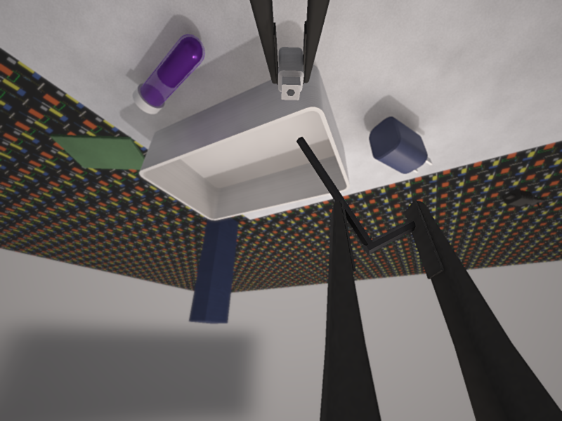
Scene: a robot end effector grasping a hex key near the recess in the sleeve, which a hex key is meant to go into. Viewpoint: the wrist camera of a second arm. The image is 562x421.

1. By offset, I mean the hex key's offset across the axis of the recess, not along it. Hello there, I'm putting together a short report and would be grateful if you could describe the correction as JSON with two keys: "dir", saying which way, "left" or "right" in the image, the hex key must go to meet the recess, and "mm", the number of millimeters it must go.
{"dir": "left", "mm": 3.1}
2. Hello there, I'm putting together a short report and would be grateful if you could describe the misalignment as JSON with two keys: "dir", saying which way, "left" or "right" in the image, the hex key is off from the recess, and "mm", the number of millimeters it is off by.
{"dir": "right", "mm": 3.1}
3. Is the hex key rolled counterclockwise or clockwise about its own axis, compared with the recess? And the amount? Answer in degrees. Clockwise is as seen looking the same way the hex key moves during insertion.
Hard to tell from this view: somewhere between 8.0° clockwise and 27.0° counterclockwise. A closer look or another angle would help.
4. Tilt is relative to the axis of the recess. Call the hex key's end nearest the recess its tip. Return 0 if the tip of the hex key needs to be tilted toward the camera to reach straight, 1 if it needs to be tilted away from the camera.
1
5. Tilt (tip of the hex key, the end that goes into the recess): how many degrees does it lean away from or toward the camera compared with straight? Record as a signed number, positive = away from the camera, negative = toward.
-3.8°
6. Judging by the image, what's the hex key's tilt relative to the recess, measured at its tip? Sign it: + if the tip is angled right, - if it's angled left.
-26.4°
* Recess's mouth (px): (290, 92)
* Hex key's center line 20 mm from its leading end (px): (327, 182)
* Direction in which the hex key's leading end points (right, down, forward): [-0.44, -0.82, 0.36]
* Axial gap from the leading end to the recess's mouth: 25.9 mm
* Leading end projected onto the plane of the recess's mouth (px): (298, 90)
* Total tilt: 26.6°
